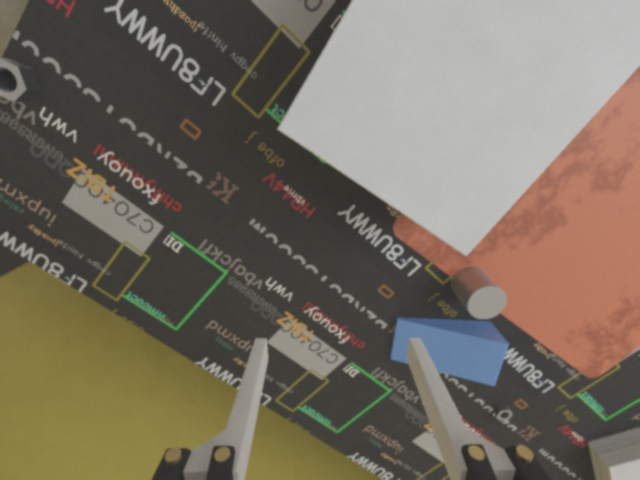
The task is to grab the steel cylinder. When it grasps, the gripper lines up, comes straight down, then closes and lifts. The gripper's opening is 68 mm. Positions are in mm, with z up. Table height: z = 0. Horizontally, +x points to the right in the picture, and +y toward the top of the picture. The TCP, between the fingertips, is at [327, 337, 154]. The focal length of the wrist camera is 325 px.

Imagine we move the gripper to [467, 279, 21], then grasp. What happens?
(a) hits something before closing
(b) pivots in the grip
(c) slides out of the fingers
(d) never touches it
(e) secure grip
e

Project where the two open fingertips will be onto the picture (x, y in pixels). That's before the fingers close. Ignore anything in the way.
[441, 300] and [514, 300]

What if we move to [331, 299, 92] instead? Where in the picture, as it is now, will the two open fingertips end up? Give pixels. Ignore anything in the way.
[288, 331] and [384, 331]

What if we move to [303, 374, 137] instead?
[219, 264] and [358, 264]
